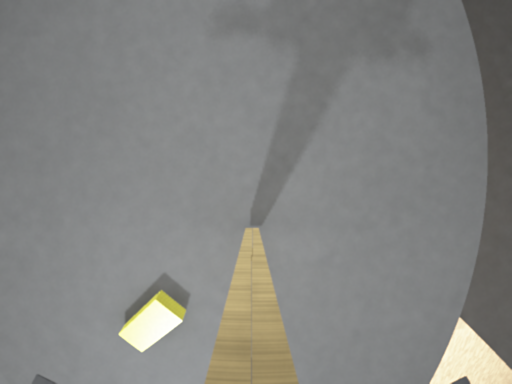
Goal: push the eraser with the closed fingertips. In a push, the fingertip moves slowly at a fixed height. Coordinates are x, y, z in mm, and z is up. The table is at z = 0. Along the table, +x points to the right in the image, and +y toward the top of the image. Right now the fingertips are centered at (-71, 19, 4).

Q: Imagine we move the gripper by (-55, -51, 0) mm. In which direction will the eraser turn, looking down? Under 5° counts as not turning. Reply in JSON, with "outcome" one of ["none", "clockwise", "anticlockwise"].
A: {"outcome": "none"}

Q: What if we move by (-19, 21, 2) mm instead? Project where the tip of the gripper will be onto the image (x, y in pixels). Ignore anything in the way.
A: (211, 192)

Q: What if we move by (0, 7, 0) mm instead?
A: (252, 219)
